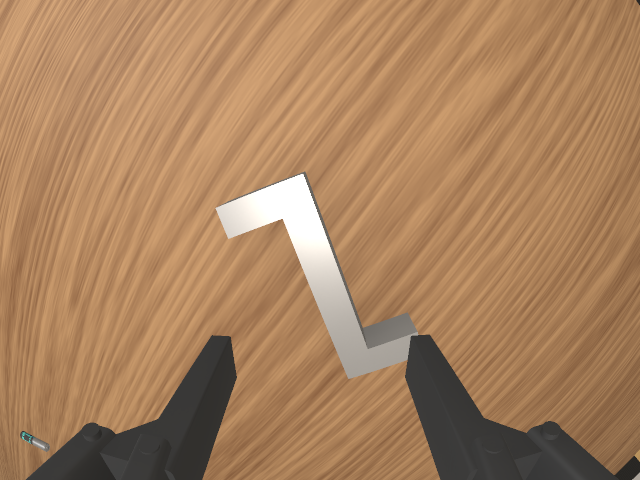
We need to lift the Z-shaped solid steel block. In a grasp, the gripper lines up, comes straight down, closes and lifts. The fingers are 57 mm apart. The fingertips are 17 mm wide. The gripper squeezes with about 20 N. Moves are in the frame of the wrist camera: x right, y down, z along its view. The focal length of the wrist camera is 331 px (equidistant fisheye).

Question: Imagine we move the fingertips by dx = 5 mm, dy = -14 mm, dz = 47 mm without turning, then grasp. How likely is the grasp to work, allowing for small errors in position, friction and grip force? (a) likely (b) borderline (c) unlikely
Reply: c

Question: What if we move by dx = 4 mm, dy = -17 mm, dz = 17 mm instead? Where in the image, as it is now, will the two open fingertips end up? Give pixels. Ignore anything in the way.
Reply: (254, 300) and (409, 299)
